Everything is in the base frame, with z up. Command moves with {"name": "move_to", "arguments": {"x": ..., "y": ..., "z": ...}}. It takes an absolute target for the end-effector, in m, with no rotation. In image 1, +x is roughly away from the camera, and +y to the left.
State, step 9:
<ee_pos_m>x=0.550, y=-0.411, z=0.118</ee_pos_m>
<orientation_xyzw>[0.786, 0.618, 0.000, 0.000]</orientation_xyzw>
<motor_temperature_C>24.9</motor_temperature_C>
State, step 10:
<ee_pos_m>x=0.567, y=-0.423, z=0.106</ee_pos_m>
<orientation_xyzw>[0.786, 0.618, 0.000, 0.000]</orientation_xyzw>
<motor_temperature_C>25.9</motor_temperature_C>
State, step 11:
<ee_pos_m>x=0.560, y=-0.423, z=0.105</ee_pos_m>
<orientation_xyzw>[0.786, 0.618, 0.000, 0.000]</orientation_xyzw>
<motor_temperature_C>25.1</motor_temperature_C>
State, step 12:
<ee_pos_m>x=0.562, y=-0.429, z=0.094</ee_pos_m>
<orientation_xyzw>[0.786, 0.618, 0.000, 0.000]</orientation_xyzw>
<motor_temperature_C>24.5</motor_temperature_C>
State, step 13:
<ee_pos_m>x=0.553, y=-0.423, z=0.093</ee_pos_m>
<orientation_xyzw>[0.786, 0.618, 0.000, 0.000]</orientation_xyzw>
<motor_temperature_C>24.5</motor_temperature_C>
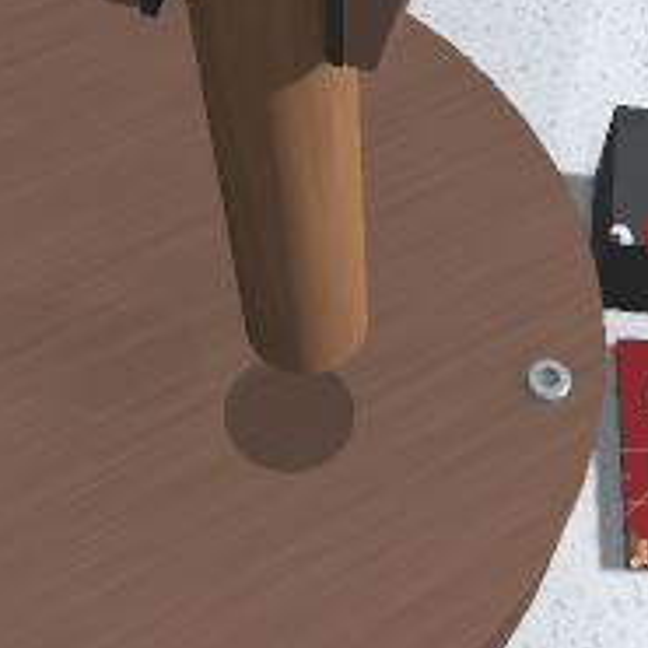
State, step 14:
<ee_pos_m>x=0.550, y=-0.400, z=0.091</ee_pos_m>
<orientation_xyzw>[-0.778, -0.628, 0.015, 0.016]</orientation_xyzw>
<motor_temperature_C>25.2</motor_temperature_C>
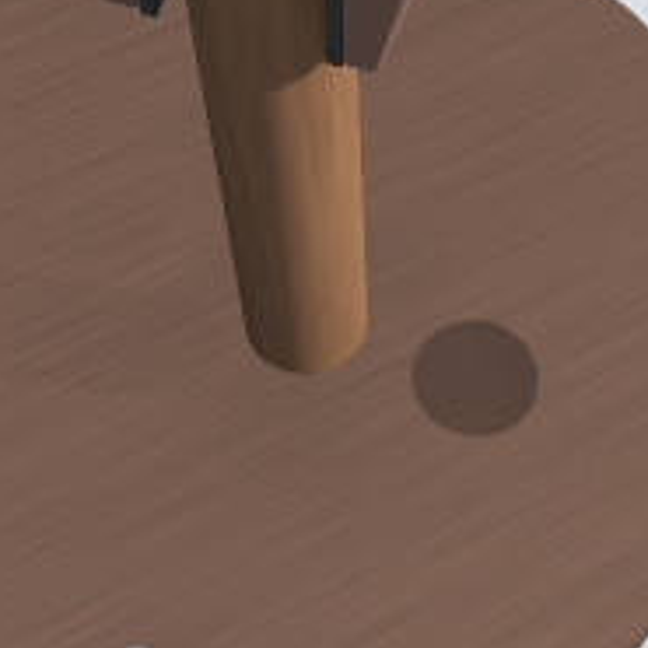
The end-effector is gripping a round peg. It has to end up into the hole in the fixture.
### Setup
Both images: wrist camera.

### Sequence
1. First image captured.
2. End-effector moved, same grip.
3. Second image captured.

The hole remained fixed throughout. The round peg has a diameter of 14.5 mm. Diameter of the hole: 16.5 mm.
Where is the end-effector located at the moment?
x=0.550, y=-0.400, z=0.091

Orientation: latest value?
[-0.778, -0.628, 0.015, 0.016]

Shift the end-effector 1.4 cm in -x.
{"name": "move_to", "arguments": {"x": 0.536, "y": -0.400, "z": 0.091}}

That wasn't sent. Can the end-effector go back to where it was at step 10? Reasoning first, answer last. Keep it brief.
Now at x=0.550, y=-0.400, z=0.091
Move by x=0.017, y=-0.023, z=0.015
x: 0.550 + 0.017 = 0.567
y: -0.400 - 0.023 = -0.423
z: 0.091 + 0.015 = 0.106
Answer: {"name": "move_to", "arguments": {"x": 0.567, "y": -0.423, "z": 0.106}}
